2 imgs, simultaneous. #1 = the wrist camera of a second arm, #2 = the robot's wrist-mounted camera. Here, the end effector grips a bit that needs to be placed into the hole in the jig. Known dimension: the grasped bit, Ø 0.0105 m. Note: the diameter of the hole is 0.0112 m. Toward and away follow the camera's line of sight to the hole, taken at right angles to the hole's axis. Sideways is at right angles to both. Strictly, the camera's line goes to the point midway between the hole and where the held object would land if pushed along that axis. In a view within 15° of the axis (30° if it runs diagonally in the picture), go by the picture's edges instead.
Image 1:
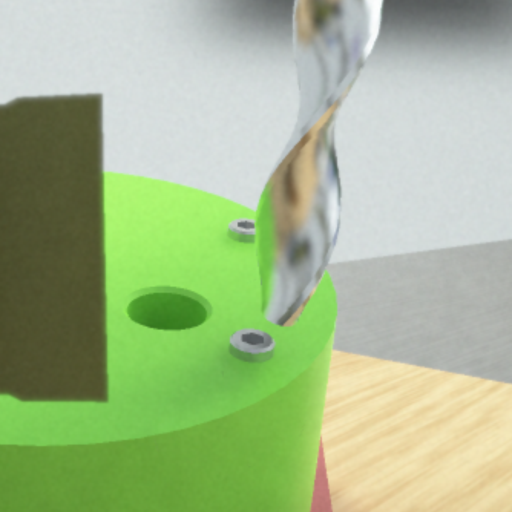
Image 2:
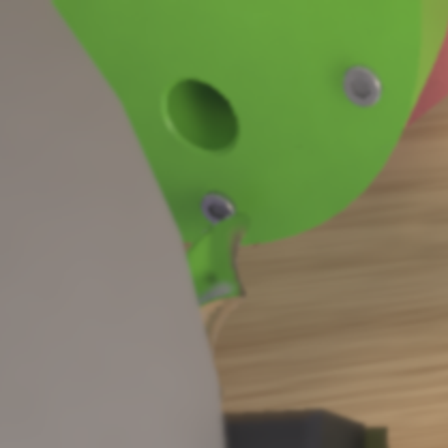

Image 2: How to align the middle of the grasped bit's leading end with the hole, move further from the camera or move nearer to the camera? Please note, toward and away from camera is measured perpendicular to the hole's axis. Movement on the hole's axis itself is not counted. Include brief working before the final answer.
Image 2: leading end at [227, 233], hole at [200, 118]
Image 1: leading end at [279, 313], hole at [167, 307]
Let g be the gap along the axis, d the offset away from image 2's camera, and s the offset to the right in image 2
s ≈ 13.1 mm
In image 2 it looks 11.2 mm out along the axis: 0.56 g + 0.83 d - 0.06 s = 11.2
In image 1 it looks 0.1 mm out along the axis: 0.88 g - 0.48 d + 0.06 s = 0.1
Solving: g = 5.2 mm, d = 10.9 mm
=> nearer
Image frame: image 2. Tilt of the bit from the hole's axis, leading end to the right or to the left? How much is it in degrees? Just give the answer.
left, 7°
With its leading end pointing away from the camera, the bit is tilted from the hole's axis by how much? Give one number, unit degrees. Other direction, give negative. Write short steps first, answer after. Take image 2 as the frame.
If it were straight, the bit would be seen about 39° from end-on
It's seen about 29° from end-on
Its rear end leans 39 - 29 = 10° nearer to the camera, so its leading end points further from the camera
=> +10
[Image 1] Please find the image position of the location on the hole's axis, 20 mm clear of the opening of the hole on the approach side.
[175, 172]
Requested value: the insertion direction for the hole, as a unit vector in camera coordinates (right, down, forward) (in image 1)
[-0.04, 0.92, 0.39]
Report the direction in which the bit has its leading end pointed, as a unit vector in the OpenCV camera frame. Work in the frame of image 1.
[-0.15, 0.97, 0.20]
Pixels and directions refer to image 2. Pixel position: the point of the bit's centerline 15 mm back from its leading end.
[214, 278]
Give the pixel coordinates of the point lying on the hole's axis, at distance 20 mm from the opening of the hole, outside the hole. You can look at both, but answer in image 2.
[149, 177]
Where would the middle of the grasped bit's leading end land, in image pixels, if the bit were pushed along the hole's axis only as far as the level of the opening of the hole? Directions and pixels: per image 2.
[237, 217]
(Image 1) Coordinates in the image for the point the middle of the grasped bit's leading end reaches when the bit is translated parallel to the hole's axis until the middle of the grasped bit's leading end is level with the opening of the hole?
[275, 349]
